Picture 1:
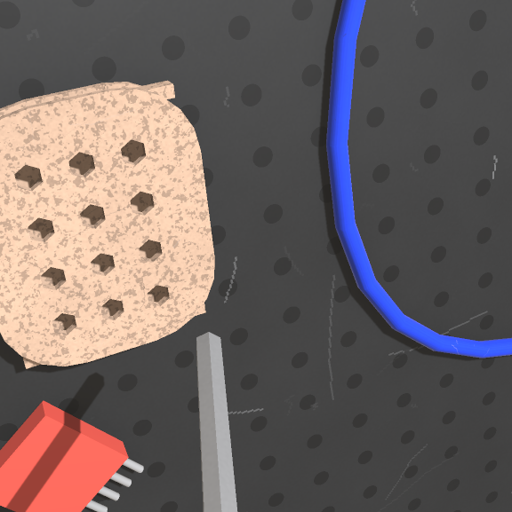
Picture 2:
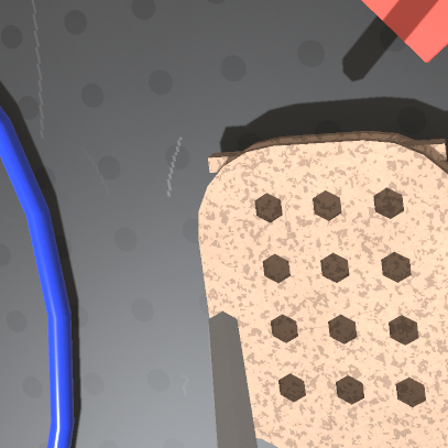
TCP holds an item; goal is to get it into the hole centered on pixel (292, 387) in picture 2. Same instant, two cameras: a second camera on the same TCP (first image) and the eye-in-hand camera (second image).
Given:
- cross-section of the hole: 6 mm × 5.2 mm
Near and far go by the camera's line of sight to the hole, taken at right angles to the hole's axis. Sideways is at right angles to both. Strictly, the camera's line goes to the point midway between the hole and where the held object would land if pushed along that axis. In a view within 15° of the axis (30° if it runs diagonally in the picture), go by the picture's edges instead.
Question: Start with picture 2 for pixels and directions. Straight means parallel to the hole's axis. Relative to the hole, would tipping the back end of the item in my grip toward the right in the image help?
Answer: No
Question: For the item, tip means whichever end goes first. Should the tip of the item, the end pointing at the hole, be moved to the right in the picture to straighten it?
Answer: Yes
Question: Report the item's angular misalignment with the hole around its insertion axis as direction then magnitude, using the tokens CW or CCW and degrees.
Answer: CW 8
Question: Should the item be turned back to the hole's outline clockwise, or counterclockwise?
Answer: counterclockwise
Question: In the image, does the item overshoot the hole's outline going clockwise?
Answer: Yes.
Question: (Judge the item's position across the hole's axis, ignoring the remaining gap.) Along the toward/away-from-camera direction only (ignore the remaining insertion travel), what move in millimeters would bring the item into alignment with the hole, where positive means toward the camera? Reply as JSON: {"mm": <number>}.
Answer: {"mm": -23.5}
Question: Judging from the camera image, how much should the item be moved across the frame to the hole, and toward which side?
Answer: 14.9 mm toward the right
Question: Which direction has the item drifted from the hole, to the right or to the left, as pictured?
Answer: It has drifted to the left.
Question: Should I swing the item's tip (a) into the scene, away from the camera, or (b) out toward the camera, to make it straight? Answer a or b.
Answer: b
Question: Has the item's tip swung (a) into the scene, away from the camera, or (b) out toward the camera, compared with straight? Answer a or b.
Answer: a
